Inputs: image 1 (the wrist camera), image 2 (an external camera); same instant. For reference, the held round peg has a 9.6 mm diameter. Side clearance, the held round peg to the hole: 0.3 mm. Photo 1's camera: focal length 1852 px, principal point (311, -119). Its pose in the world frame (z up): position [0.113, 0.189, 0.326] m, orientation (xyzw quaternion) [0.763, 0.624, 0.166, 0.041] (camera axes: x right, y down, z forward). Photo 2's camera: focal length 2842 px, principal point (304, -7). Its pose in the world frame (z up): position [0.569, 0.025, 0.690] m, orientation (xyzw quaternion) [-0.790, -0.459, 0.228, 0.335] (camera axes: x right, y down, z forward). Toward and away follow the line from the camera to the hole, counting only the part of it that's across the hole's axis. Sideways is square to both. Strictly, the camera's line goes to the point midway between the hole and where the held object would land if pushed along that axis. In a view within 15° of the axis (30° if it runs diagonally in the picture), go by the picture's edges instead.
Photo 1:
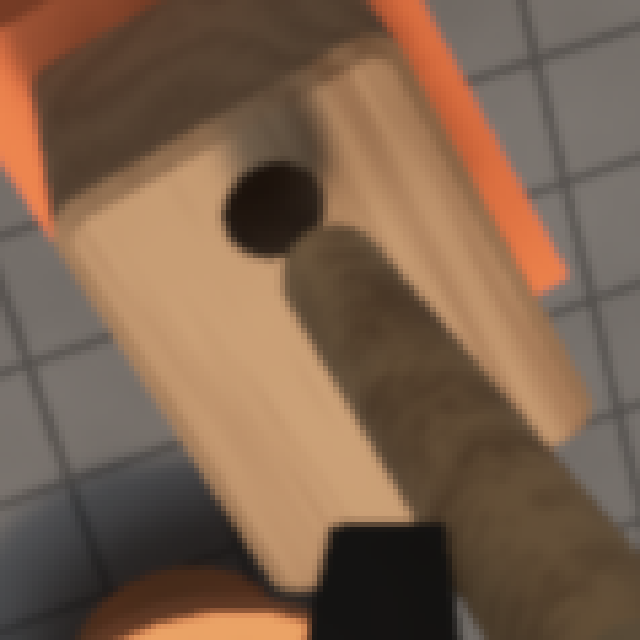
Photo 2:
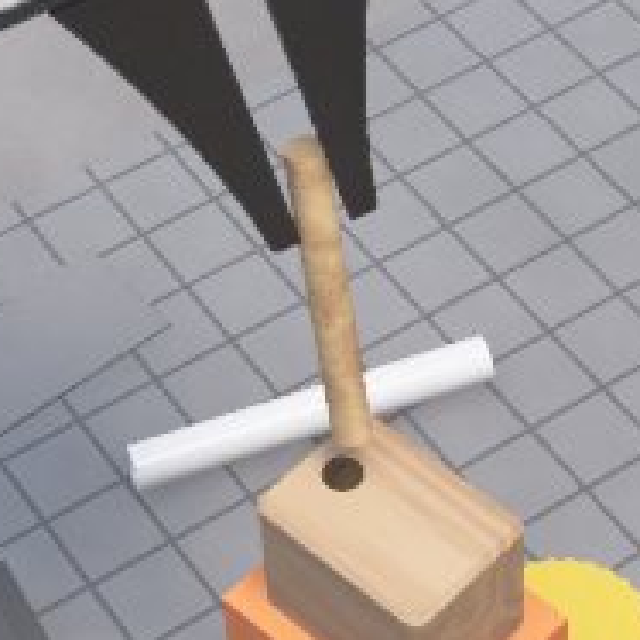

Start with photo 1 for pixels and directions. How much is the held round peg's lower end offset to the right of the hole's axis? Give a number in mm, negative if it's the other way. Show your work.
Tip at (334, 276), hole at (274, 210)
Gap along the axis ≈ 13.7 mm
Pushed straight in, it lands at (303, 210)
Its miss has a component of 27.4 px to the right
Scale that way ≈ 10.43 px/mm
Offset = 27.4 / 10.43 = 2.6 mm
Answer: 2.6
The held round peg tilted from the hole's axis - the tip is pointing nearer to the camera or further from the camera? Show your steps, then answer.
If it were straight, the held round peg would be seen about 30° from end-on
It's seen about 19° from end-on
Its rear end leans 30 - 19 = 11° nearer to the camera, so its tip points further from the camera
Answer: Further
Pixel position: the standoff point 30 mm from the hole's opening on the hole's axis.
(342, 373)
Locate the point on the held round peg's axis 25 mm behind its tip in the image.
(396, 364)
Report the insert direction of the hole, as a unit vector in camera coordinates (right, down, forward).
[-0.20, -0.27, 0.94]
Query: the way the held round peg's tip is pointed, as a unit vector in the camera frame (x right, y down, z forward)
[-0.18, -0.06, 0.98]
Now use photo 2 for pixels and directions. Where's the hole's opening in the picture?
(342, 473)
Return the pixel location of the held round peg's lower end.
(352, 433)
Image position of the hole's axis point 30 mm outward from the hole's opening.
(337, 389)
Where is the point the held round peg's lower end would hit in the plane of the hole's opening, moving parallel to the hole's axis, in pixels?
(354, 470)
